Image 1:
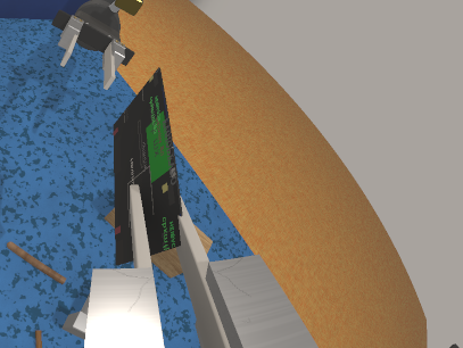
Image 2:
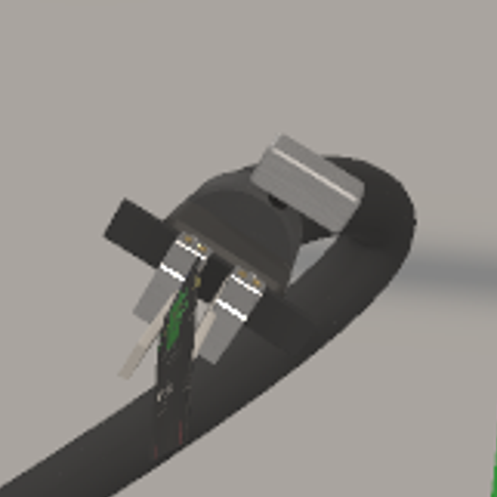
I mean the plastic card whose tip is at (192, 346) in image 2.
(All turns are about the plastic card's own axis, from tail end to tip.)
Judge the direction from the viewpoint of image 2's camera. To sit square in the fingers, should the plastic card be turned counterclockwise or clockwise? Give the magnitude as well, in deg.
Clockwise, 27°

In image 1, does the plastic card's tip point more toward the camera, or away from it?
Away

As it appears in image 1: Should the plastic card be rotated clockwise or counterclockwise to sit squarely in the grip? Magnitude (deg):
Counterclockwise, 27°

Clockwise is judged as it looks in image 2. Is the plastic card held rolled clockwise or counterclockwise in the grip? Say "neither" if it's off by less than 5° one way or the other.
Counterclockwise
